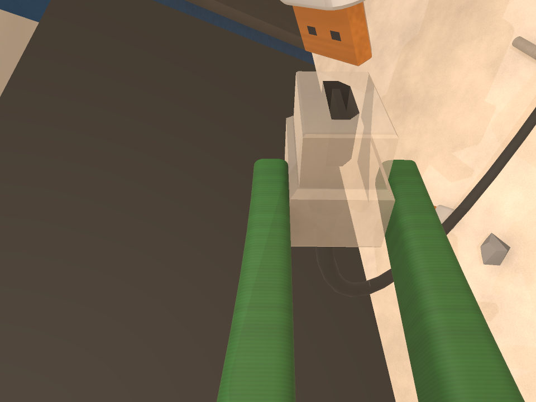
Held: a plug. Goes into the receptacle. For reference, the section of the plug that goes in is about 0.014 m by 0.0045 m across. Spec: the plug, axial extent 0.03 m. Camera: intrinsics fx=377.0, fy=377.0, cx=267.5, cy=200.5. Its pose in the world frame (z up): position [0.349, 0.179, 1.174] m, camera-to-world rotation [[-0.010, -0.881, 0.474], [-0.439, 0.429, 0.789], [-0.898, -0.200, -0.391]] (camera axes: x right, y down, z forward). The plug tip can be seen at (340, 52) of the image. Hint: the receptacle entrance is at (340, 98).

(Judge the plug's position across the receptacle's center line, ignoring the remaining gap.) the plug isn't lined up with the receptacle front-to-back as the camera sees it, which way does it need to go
forward, toward the camera

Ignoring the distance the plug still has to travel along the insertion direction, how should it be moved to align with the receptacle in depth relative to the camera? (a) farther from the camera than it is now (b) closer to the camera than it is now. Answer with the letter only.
b

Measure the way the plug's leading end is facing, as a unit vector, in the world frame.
[-0.31, 0.65, -0.69]

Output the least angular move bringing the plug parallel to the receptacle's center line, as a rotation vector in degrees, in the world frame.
[19, 7, -2]

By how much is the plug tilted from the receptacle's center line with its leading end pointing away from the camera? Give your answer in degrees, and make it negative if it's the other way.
5

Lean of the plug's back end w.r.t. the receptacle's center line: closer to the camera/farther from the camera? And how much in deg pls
Closer, 5 degrees

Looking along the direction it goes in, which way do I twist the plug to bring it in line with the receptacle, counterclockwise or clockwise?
Twist it 31° clockwise.

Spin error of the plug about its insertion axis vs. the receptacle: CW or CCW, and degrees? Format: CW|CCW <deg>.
CCW 31

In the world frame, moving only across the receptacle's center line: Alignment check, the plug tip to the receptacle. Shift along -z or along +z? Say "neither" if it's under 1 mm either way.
neither

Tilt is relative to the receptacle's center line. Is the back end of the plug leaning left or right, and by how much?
Left, 19°

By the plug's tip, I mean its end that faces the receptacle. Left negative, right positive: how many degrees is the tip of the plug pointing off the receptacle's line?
19°
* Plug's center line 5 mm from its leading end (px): (333, 21)
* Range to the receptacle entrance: 6.8 cm
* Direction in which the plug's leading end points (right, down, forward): [0.34, 0.69, 0.64]
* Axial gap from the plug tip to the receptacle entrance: 7 mm
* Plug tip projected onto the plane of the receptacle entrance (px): (335, 93)
